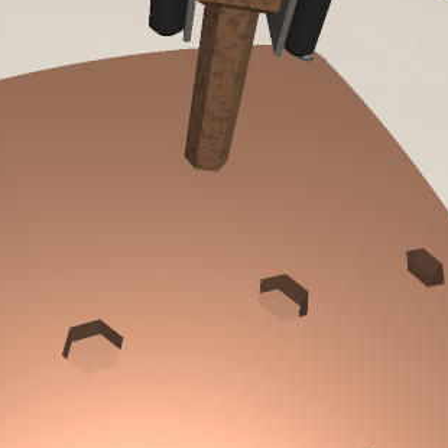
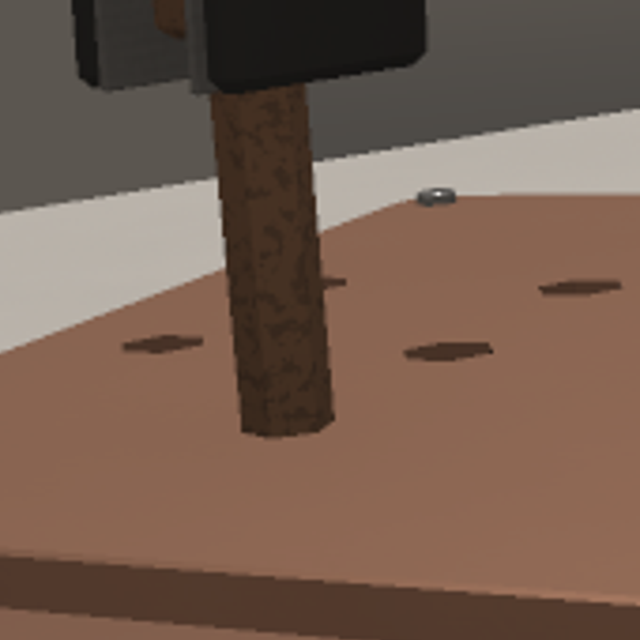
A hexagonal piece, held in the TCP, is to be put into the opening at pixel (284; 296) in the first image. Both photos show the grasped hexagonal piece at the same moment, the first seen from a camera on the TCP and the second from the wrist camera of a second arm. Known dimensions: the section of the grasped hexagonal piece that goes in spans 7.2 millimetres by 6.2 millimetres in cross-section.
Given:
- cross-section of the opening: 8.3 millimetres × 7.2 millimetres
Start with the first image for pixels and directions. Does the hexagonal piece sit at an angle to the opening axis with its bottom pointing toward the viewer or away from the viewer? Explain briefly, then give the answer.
Bottom at (205, 158)
20 mm back along its center line: (223, 57)
If it were straight, that would be at (225, 60)
The difference has a component of 2.2 px away from the viewer
At about 3.47 px/mm, that's 2.2 / 3.47 = 0.6 mm
Its back end leans asin(0.6 / 20) = 2° that way, so its bottom points toward the viewer
Answer: toward
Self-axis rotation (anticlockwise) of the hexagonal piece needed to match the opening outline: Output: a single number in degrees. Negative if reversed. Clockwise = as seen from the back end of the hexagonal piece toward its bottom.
+23
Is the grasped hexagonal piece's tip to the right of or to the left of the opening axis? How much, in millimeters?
17.8 mm left
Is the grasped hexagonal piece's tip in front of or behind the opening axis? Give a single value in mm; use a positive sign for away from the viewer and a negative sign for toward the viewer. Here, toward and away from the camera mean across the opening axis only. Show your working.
The first image: bottom at (205, 158), opening at (284, 296)
The second image: bottom at (288, 426), opening at (447, 351)
Let g be the gap along the axis, d the offset away from the first image's camera, and s the offset to the right in the first image
s ≈ -17.8 mm
In the first image it looks 14.9 mm out along the axis: 0.61 g + 0.78 d + 0.15 s = 14.9
In the second image it looks -4.8 mm out along the axis: 0.98 g - 0.09 d + 0.18 s = -4.8
Solving: g = 0.4 mm, d = 22.2 mm
Answer: +22.2
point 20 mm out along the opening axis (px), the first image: (332, 204)
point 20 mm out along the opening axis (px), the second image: (435, 112)
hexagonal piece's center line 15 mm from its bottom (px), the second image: (270, 232)
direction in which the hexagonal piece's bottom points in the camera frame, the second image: [0.13, 0.94, 0.31]
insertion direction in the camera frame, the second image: [0.10, 0.95, 0.28]
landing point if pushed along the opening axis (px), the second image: (288, 430)
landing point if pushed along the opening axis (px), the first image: (205, 159)
